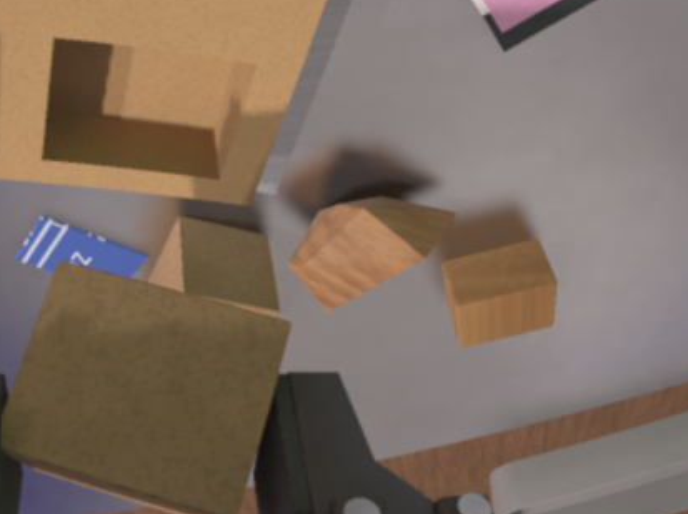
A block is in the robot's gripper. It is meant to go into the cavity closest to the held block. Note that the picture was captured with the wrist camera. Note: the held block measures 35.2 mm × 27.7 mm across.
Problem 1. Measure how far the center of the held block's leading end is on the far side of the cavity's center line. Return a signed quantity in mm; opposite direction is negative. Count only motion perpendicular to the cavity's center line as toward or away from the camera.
11.7

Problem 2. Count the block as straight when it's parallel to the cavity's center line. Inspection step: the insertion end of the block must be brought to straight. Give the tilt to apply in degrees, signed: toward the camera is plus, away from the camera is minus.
-20°

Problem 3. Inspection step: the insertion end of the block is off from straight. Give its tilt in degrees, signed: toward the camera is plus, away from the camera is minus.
20°

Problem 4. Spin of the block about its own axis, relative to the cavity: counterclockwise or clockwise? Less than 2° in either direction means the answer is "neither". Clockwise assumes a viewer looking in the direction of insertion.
Counterclockwise

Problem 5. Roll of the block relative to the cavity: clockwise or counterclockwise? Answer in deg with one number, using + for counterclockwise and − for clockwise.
11

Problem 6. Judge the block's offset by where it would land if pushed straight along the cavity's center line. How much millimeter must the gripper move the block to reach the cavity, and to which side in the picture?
4.3 mm to the left

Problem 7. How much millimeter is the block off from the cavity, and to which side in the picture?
4.3 mm to the right

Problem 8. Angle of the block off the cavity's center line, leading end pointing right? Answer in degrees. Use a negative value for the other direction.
19

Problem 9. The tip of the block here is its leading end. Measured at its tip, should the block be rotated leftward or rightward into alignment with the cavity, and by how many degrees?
Leftward, 19°

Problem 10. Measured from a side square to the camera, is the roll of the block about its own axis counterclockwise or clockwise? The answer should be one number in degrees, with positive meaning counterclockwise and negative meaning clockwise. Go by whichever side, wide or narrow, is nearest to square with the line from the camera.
7
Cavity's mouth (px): (143, 112)
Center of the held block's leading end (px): (176, 318)
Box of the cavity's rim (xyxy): [41, 37, 257, 180]
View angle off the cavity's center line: 36°
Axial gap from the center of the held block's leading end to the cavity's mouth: 39.8 mm
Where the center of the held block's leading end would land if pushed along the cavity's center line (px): (168, 159)
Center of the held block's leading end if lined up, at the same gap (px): (147, 271)
